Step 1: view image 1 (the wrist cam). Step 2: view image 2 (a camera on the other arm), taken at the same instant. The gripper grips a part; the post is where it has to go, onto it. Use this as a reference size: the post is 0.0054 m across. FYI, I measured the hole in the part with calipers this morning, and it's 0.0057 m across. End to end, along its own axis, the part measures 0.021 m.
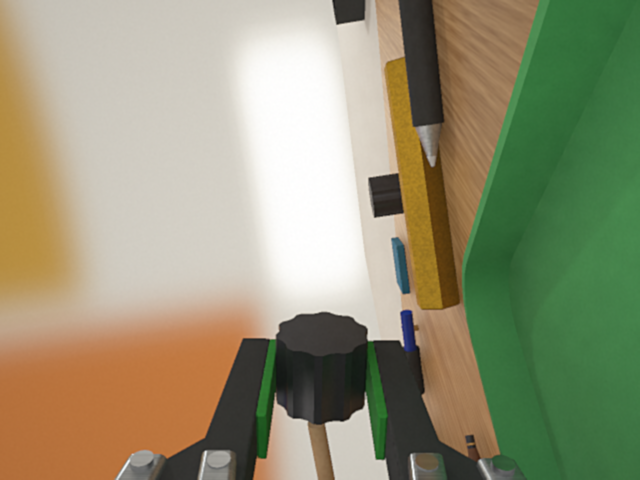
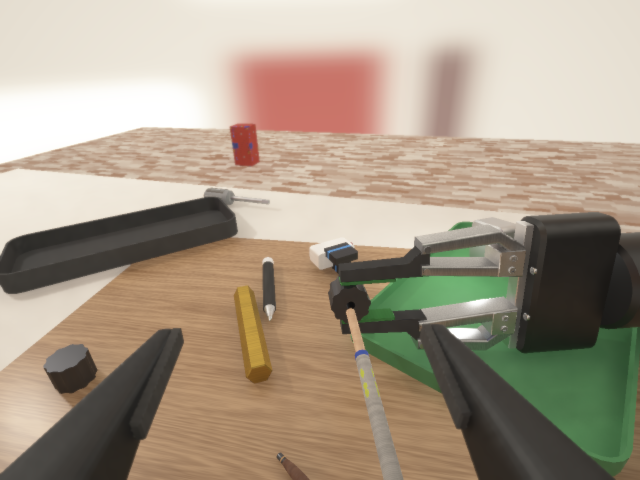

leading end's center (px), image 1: [321, 396]
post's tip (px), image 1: [315, 422]
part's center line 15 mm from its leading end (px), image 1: [321, 351]
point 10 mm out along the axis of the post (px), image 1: [310, 394]
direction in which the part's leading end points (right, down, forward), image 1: [-0.02, 0.95, 0.30]
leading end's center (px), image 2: [350, 305]
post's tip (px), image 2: [350, 312]
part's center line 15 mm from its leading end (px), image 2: [347, 295]
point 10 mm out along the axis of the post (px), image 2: [347, 302]
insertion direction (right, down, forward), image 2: [0.09, 0.46, -0.88]
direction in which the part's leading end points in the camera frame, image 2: [0.06, 0.31, -0.95]
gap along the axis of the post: 10.3 mm
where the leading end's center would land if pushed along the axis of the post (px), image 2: [353, 315]
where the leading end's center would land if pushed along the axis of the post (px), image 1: [326, 425]
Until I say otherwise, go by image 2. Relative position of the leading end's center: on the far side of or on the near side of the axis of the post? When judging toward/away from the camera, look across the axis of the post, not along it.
far side
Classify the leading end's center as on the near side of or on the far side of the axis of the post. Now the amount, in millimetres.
3.6 mm to the far side
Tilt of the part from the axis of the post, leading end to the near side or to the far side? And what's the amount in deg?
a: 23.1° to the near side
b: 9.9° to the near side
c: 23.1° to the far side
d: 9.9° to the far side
b
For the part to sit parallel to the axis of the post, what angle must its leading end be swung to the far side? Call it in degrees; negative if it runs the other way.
+9.9
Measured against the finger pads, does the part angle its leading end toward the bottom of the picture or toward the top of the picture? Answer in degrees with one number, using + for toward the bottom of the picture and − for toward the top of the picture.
0.0
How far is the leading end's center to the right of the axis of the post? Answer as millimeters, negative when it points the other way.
+1.3
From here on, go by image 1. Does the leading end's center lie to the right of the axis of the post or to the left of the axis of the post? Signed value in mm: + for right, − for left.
+2.9
